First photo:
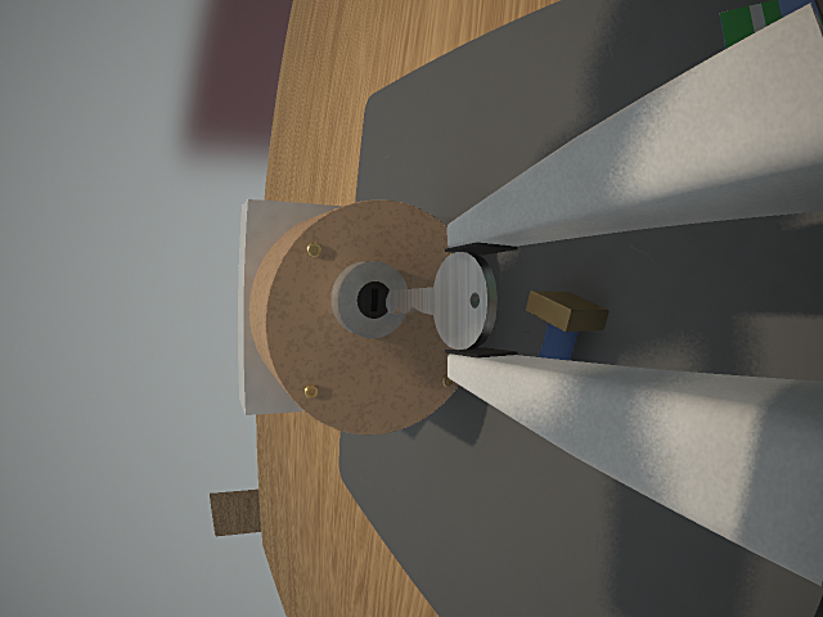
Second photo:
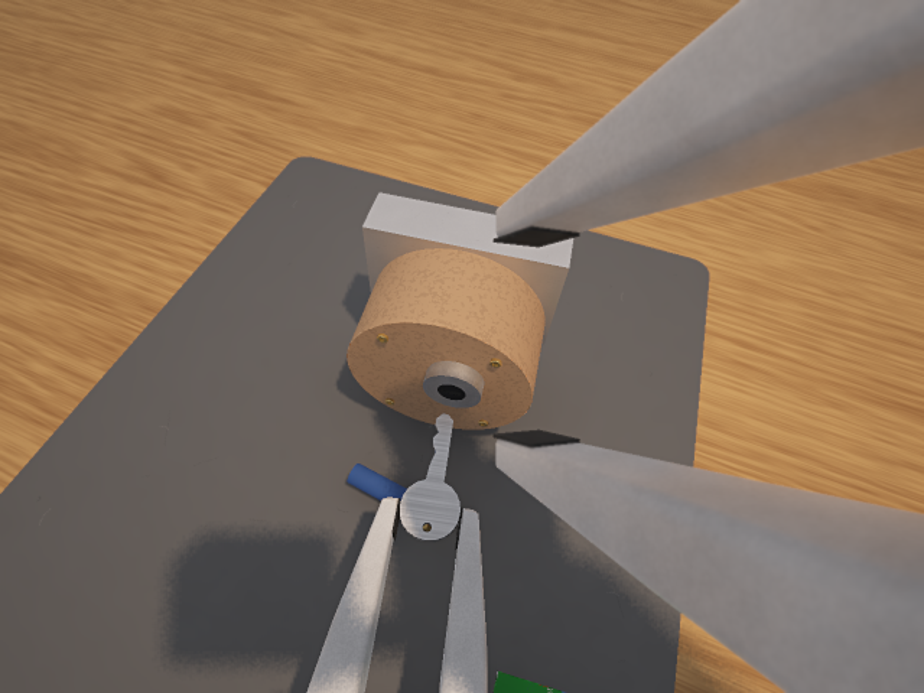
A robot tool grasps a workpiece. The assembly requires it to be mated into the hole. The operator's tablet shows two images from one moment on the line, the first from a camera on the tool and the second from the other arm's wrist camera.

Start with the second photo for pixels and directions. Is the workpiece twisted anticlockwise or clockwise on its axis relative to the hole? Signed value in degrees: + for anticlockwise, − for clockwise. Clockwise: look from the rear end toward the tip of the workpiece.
0
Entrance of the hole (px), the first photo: (374, 300)
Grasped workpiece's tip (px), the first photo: (388, 302)
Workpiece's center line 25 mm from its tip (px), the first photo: (423, 301)
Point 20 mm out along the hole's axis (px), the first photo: (397, 304)
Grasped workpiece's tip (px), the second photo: (445, 414)
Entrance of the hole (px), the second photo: (451, 392)
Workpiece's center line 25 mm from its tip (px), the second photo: (437, 463)
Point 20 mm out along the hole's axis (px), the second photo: (441, 428)
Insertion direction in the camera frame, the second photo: [0.23, -0.80, 0.56]
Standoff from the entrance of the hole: 12.8 mm
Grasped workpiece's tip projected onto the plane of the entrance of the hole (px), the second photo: (451, 392)
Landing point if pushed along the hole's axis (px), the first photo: (374, 300)
